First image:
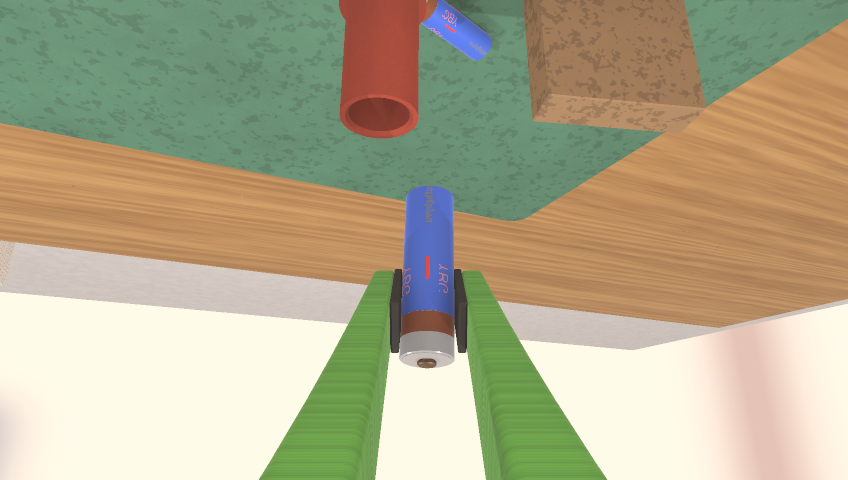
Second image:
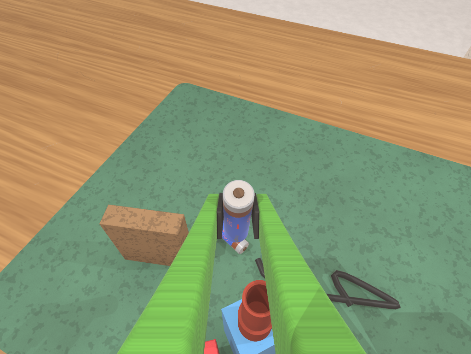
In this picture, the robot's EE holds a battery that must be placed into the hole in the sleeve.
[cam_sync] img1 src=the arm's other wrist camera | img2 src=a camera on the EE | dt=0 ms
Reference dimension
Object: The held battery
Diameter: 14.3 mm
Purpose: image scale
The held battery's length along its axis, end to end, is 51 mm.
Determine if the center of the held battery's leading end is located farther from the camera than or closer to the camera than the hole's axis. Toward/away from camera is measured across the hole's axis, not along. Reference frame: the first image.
farther
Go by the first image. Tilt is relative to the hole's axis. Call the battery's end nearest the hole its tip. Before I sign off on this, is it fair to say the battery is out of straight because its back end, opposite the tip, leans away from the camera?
No
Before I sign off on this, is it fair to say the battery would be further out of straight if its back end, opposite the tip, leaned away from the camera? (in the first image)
No
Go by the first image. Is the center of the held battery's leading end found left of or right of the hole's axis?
right
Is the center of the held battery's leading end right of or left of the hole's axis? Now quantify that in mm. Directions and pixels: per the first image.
right, 13.8 mm
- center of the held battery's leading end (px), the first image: x=429, y=198
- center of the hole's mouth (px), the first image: x=379, y=117
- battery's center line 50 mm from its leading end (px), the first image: x=426, y=360
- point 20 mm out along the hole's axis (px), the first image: x=376, y=192
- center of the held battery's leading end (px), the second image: x=236, y=230
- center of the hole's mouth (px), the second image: x=260, y=298
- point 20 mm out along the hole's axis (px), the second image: x=262, y=285
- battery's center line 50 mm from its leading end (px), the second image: x=238, y=193
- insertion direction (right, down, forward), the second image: [0.00, 0.61, 0.79]
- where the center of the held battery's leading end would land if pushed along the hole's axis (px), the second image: x=236, y=233
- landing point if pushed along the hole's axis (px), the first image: x=429, y=186
